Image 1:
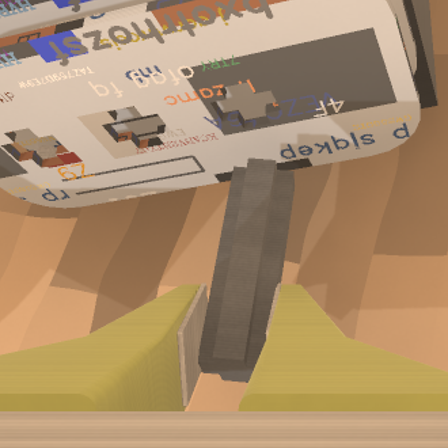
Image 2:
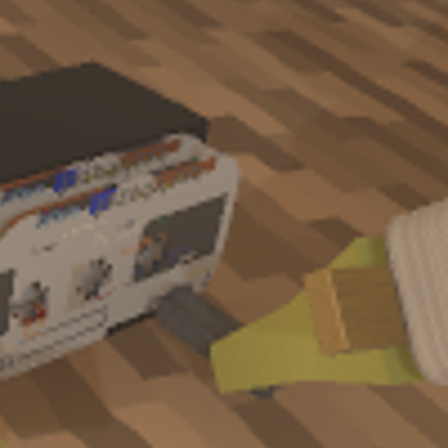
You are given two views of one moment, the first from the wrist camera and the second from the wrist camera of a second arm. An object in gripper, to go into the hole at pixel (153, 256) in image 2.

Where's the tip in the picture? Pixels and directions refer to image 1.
[264, 176]
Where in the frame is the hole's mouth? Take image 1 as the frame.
[245, 106]
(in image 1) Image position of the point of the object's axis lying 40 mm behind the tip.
[232, 369]
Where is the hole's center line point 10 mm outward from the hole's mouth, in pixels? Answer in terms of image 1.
[243, 149]
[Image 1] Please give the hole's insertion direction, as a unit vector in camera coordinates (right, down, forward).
[0.00, -0.89, 0.46]
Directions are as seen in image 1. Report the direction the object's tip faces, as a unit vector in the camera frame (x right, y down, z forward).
[0.09, -0.89, 0.44]
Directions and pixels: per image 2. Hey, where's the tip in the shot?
[171, 303]
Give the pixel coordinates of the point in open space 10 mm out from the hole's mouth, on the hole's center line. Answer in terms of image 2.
[180, 272]
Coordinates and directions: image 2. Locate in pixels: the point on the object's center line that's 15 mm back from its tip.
[207, 330]
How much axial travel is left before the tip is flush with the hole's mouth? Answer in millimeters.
9.0 mm
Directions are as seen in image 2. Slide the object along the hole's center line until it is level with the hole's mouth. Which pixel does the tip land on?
[147, 288]
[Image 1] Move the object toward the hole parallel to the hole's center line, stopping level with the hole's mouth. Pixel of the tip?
[266, 139]
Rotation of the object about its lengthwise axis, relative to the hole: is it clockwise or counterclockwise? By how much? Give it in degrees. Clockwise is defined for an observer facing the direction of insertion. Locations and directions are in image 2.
clockwise, 16°
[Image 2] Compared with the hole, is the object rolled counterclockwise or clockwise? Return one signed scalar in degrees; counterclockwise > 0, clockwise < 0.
-16
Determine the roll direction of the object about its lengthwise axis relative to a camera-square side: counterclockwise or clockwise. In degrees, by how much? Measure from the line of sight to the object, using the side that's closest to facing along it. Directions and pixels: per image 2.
Unclear from this view: probably between 12° clockwise and 34° counterclockwise. I'd look again from closer, or from another side.
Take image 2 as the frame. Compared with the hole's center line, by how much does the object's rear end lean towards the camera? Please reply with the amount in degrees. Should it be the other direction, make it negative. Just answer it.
5
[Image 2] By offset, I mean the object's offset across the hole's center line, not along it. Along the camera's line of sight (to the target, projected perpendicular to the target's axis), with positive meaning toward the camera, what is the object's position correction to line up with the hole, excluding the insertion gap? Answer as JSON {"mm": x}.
{"mm": 6.2}
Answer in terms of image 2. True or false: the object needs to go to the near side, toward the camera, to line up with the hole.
True
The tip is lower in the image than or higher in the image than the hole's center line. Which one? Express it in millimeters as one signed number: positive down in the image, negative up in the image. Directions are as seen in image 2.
8.4
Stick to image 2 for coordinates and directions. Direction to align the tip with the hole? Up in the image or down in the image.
up
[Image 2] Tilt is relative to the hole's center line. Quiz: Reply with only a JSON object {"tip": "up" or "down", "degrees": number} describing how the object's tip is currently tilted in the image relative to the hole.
{"tip": "up", "degrees": 3}
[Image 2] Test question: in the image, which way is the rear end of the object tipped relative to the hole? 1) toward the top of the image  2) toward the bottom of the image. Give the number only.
2
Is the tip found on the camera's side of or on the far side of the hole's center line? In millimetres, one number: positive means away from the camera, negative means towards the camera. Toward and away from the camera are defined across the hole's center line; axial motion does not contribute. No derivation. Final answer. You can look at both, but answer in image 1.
9.5
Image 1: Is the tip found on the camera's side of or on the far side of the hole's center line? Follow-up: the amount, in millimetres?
far side, 9.5 mm
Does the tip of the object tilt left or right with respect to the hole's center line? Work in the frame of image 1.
right
